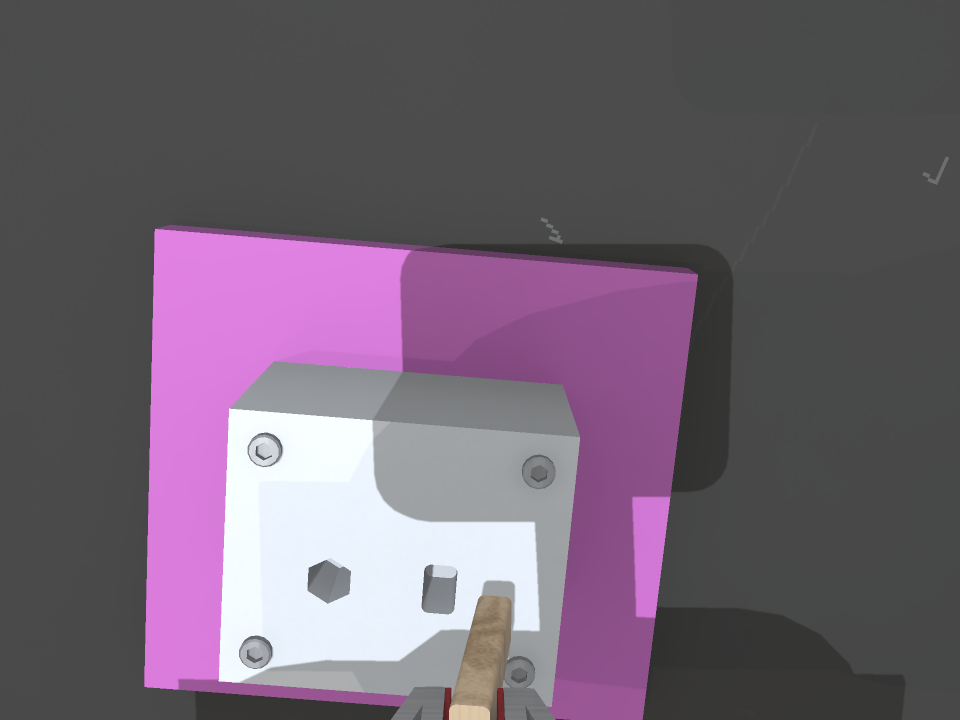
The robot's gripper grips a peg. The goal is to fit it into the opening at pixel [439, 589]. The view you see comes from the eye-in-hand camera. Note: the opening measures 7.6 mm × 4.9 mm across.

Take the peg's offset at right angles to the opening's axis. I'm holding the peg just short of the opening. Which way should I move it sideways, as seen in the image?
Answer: Left.

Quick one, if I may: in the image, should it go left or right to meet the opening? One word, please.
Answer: left

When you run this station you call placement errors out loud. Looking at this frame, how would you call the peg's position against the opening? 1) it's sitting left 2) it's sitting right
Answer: 2

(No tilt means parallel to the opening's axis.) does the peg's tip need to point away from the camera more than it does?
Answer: yes

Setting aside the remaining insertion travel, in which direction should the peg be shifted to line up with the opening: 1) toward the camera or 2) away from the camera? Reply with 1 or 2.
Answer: 2

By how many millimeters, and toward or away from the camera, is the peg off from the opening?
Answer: 0.7 mm toward the camera.

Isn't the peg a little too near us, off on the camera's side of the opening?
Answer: Yes

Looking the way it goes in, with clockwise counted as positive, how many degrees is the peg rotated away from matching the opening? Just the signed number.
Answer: -4

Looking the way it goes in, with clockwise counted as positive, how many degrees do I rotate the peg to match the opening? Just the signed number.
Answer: +4

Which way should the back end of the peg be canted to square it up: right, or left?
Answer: It should be canted right.

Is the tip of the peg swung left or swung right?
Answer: It's swung right.

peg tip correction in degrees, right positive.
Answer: -7
